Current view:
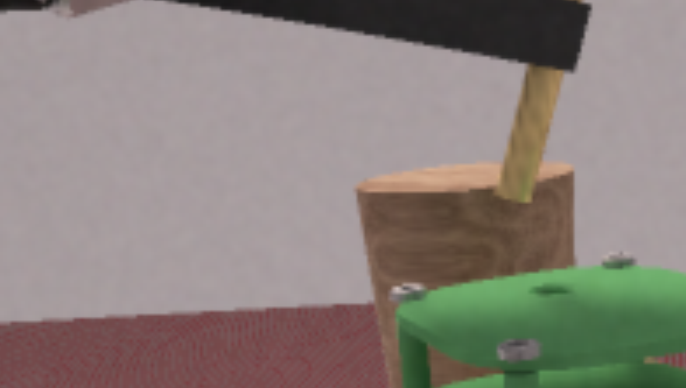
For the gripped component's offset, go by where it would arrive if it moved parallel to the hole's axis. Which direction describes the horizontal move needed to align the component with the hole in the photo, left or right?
Right
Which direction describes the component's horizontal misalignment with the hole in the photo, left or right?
Left
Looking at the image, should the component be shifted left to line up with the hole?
No
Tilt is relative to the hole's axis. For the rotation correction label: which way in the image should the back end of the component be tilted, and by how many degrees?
Left, 19°
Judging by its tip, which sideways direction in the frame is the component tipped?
Left
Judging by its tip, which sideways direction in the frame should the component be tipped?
Right
